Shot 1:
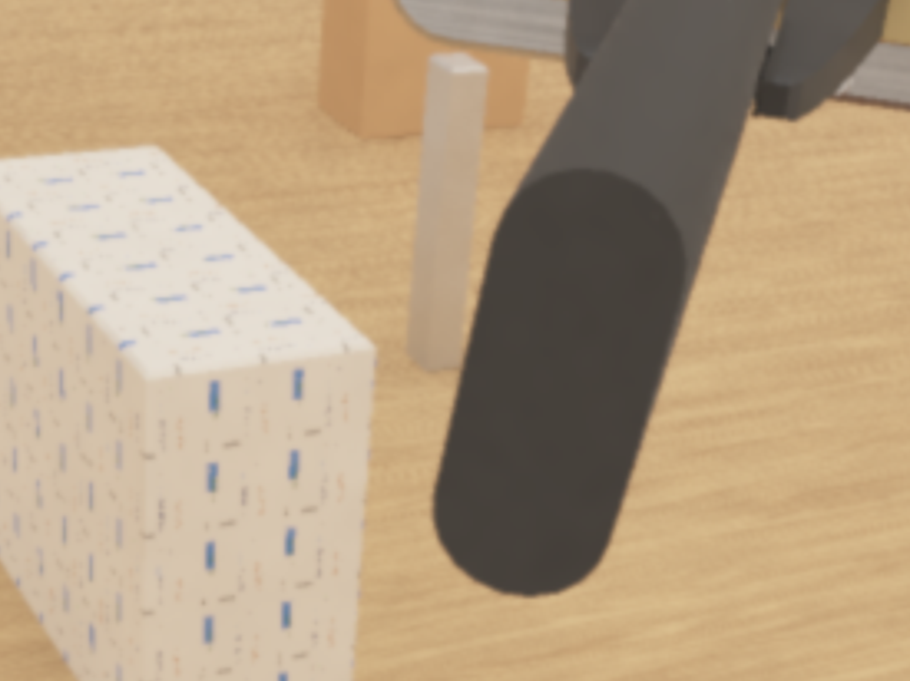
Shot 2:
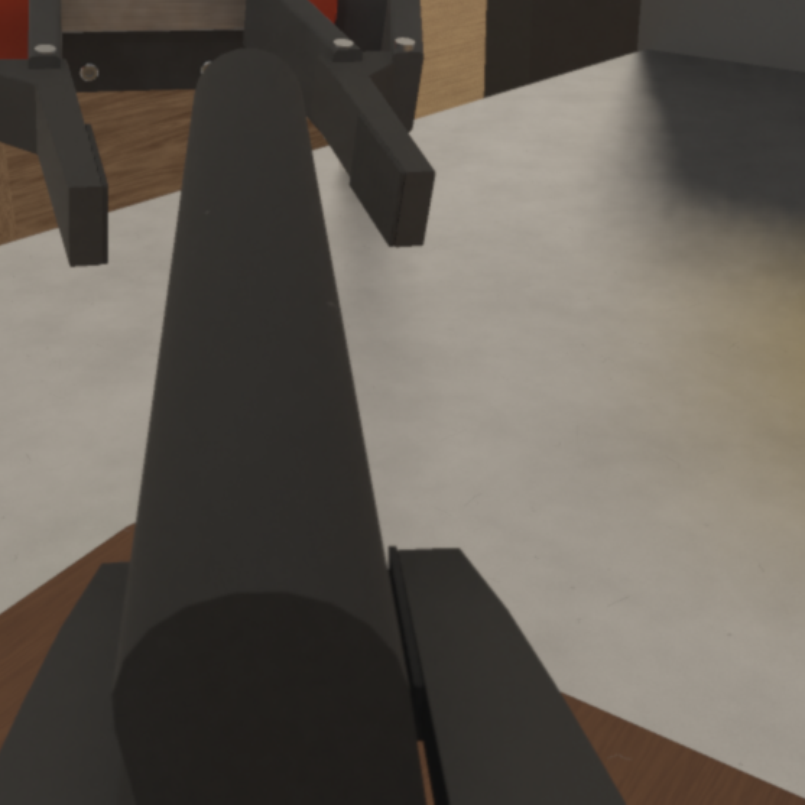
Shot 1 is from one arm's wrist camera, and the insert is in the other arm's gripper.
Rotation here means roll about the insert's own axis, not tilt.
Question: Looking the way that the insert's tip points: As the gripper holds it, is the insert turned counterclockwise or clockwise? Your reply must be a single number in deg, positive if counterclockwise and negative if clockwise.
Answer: 7
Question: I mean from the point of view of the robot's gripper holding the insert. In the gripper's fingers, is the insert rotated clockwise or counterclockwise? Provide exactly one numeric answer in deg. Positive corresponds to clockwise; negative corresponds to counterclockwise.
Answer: -7
